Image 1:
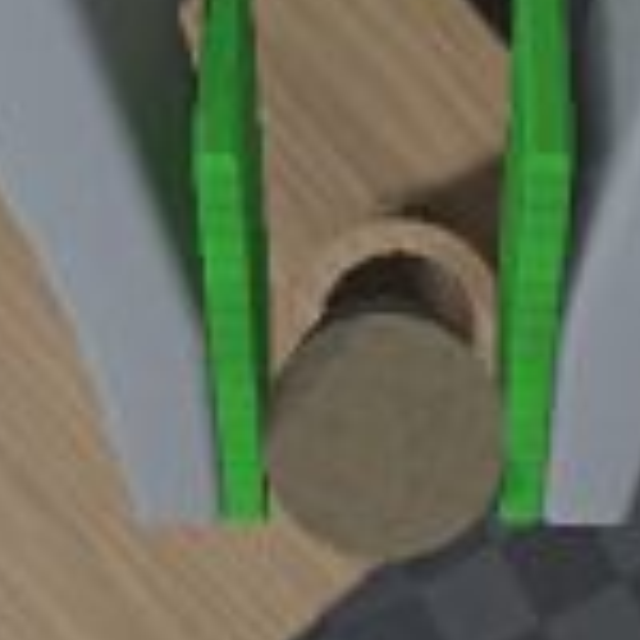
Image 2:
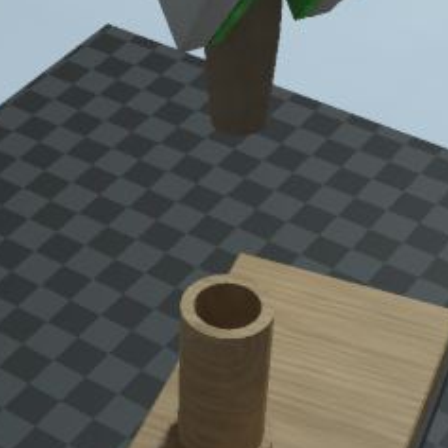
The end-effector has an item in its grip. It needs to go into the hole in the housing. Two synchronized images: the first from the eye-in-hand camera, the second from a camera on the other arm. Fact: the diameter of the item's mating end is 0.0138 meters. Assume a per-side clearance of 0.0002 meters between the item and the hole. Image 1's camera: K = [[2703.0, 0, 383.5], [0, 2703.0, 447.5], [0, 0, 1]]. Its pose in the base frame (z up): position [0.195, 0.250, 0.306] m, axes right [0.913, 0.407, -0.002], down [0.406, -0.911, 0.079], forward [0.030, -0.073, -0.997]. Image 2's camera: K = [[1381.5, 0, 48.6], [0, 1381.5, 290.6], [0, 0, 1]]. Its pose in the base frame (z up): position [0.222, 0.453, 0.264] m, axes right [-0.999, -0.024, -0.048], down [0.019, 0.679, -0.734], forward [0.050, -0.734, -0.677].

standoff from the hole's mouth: 46 mm
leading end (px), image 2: (239, 120)
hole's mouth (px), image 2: (227, 305)
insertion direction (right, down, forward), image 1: [0.00, -0.08, 1.00]
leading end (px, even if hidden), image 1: (383, 374)
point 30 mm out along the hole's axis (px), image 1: (399, 343)
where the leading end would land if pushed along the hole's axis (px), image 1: (385, 347)
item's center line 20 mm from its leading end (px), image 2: (241, 26)
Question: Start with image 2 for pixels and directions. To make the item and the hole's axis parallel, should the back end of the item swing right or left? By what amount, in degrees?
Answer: right, 1 degree
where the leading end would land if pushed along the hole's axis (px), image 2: (229, 299)
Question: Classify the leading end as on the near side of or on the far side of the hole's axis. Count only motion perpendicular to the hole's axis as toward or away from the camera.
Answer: far side
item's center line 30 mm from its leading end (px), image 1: (383, 422)
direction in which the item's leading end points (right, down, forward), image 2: [0.07, 0.76, 0.64]
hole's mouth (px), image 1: (398, 330)
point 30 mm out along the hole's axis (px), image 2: (233, 193)
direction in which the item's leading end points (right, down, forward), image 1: [0.00, -0.13, 0.99]
